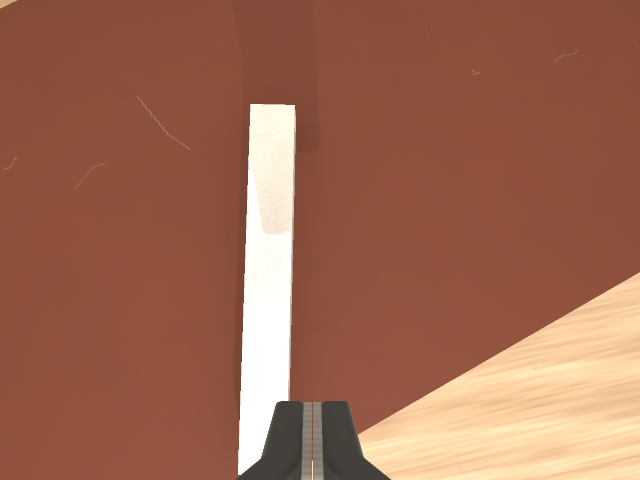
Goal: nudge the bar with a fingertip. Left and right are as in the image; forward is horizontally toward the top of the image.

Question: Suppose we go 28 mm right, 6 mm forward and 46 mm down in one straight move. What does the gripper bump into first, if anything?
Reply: The table
